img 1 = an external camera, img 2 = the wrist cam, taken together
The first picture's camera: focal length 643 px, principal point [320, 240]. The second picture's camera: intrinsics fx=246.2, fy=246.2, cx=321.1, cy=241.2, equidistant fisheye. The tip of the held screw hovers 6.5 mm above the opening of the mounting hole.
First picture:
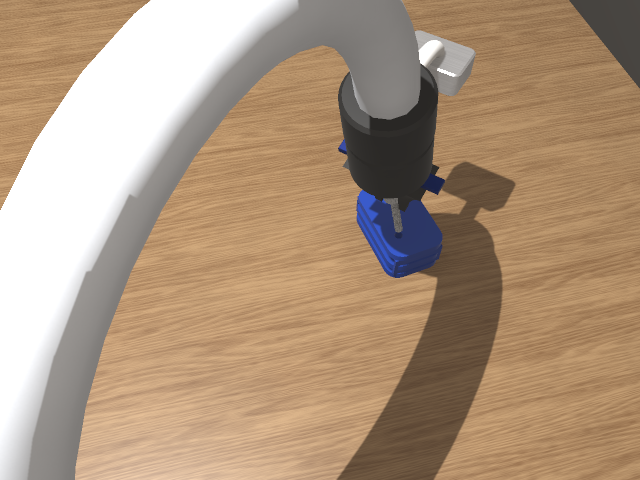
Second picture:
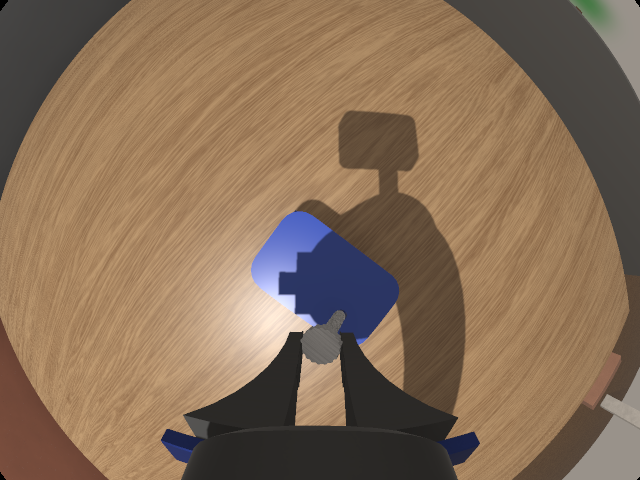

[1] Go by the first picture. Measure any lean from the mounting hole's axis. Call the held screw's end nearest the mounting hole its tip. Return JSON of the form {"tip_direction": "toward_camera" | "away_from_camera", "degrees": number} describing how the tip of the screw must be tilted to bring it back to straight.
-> {"tip_direction": "away_from_camera", "degrees": 4.6}

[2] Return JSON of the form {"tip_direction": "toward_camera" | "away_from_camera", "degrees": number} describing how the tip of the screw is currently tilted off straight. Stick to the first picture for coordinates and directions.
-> {"tip_direction": "toward_camera", "degrees": 4.6}

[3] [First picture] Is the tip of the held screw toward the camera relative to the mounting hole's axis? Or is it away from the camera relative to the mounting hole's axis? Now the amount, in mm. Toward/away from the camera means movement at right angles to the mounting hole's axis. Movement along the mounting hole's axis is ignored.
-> Away, 2.1 mm

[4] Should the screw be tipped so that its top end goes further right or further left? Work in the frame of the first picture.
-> right
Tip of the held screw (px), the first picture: [398, 229]
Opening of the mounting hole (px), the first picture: [398, 235]
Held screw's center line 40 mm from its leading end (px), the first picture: [394, 201]
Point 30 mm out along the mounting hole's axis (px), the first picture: [402, 217]
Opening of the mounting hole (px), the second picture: [340, 315]
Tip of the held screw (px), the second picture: [339, 315]
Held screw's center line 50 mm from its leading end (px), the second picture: [320, 346]
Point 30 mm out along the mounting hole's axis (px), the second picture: [345, 330]
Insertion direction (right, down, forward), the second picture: [-0.01, 0.00, 1.00]
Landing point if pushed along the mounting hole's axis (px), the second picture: [338, 313]
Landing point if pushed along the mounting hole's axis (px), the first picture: [398, 233]

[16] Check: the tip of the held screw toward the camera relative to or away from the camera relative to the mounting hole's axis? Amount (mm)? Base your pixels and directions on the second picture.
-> Toward, 2.1 mm

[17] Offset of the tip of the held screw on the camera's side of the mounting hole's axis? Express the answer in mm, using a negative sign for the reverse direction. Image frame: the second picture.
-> 2.1
